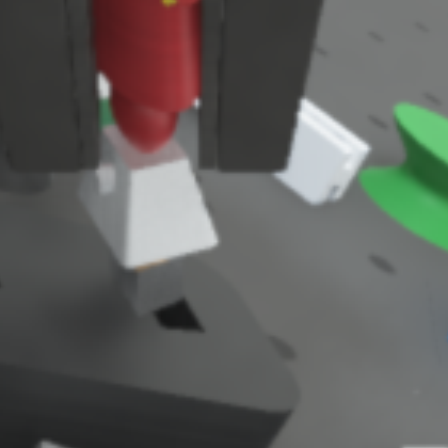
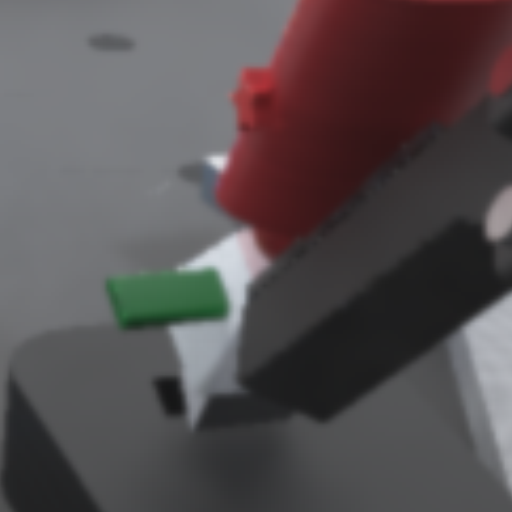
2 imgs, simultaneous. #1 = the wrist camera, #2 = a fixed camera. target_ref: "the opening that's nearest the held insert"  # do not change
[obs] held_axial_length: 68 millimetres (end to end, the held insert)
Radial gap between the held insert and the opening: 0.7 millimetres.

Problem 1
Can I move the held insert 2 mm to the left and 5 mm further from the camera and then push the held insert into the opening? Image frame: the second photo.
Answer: Not yet. Tilt the held insert's back end 12° to the left and 27° further from the camera, pivoting on its tip. Then make that move, and slide it straight in.
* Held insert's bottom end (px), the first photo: (147, 289)
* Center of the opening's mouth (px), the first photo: (170, 307)
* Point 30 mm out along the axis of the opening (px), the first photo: (269, 131)
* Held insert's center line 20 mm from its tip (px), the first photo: (144, 170)
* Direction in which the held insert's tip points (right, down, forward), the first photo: [0.00, 0.66, 0.75]
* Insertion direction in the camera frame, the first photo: [-0.45, 0.71, 0.53]
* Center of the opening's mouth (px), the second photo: (208, 392)
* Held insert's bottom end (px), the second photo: (229, 398)
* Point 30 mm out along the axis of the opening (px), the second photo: (237, 128)
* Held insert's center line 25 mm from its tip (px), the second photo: (301, 255)
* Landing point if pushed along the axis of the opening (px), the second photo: (227, 416)
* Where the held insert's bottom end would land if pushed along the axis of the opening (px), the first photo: (140, 301)

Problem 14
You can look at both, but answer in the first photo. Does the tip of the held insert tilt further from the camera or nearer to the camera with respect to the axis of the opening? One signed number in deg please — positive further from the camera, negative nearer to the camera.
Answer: +19

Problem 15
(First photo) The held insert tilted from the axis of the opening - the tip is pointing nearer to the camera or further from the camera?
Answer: Further

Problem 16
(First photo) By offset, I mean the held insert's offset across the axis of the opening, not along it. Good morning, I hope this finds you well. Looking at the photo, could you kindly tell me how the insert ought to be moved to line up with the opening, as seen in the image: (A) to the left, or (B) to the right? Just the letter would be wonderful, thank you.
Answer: B
